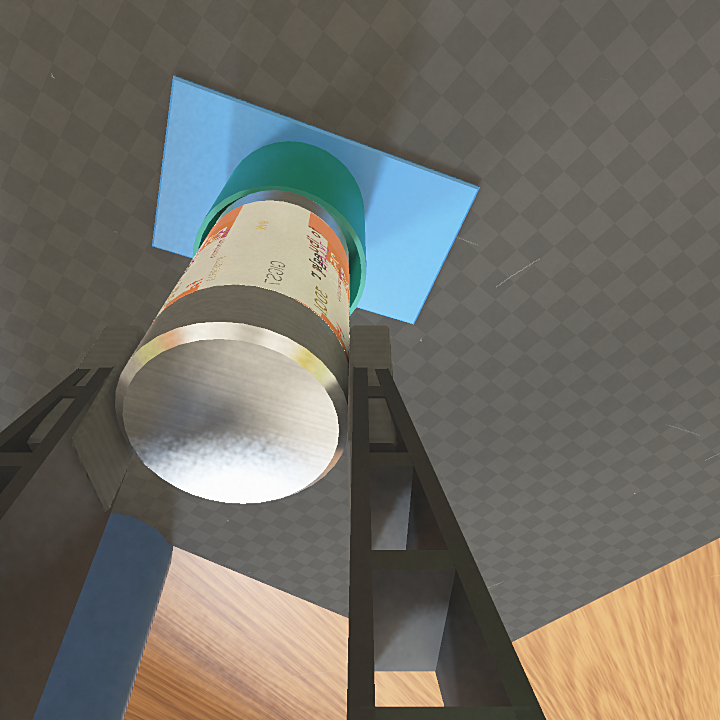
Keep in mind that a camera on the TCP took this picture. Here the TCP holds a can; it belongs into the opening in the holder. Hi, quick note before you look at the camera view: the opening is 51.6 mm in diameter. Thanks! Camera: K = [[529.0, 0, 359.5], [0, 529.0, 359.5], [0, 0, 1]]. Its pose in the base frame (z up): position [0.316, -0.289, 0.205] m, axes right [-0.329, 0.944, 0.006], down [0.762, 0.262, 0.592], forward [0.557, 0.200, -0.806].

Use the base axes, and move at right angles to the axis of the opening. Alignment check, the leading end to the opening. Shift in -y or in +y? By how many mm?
+y, 1.2 mm

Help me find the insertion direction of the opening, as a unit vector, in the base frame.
[0.00, 0.00, -1.00]

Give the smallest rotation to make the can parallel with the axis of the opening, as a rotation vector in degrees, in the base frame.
[0, 3, 0]

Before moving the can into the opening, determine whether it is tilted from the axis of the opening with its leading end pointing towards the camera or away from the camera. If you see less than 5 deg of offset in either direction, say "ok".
ok

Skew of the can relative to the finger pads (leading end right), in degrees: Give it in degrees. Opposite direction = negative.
-1

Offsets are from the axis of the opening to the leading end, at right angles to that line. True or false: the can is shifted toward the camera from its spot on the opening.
True

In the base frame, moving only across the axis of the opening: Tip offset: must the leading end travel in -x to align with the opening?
No

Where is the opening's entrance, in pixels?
(280, 272)

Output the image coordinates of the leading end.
(280, 257)

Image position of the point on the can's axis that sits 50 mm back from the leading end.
(256, 342)

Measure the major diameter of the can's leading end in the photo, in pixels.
127 px

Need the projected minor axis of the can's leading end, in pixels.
115 px

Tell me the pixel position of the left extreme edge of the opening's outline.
(198, 248)

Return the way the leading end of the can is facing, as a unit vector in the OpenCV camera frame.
[-0.02, -0.55, 0.84]

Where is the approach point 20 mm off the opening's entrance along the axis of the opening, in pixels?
(272, 303)

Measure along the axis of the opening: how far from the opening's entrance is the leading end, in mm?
2.9 mm

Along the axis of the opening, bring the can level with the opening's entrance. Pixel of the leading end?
(281, 253)

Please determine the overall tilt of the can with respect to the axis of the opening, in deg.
3 deg
